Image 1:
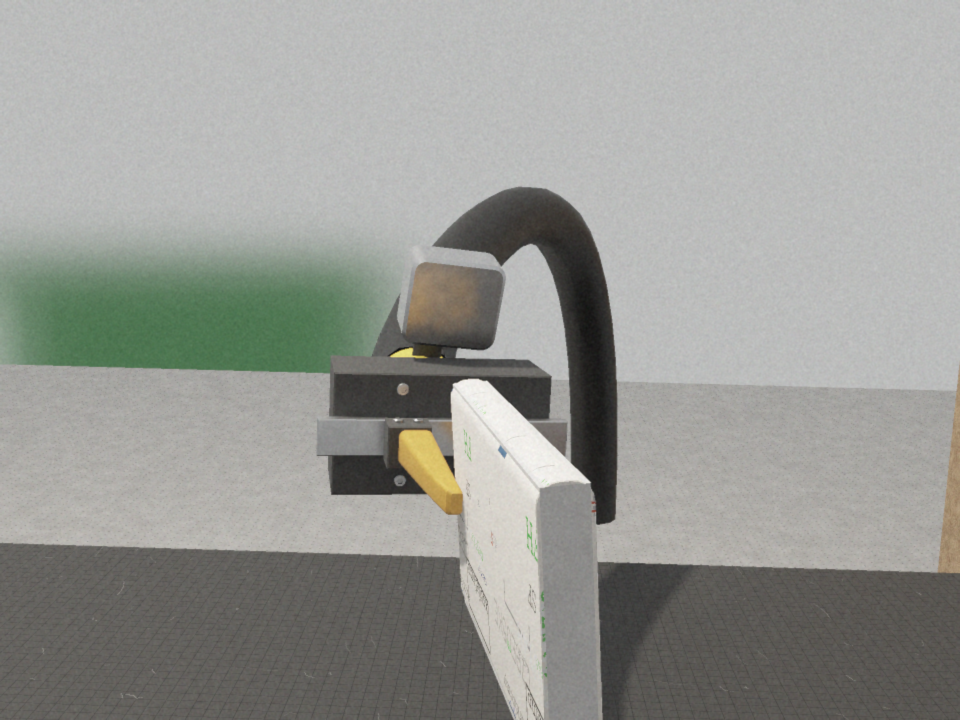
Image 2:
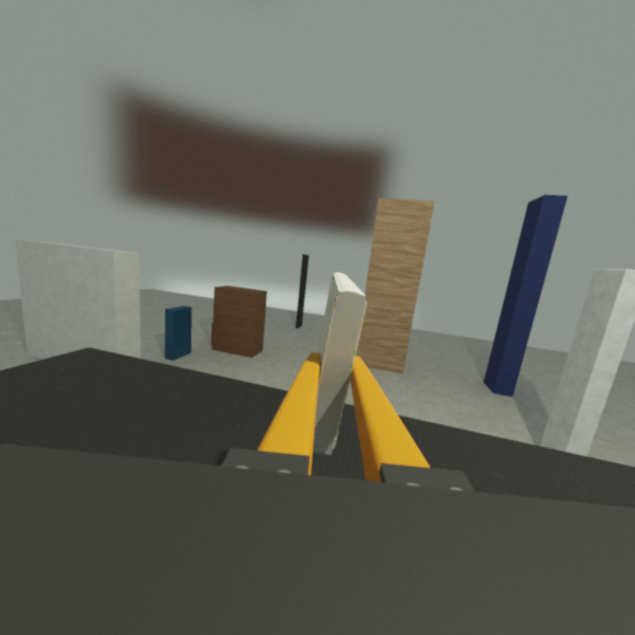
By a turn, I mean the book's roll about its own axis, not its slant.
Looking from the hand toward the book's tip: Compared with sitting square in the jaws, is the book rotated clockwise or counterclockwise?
Clockwise
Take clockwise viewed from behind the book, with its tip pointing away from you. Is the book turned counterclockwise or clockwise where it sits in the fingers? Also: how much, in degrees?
Clockwise, 5 degrees
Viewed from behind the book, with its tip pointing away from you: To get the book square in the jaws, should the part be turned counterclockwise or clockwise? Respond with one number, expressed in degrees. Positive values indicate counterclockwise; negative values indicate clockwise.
5
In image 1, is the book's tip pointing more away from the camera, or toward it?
Toward
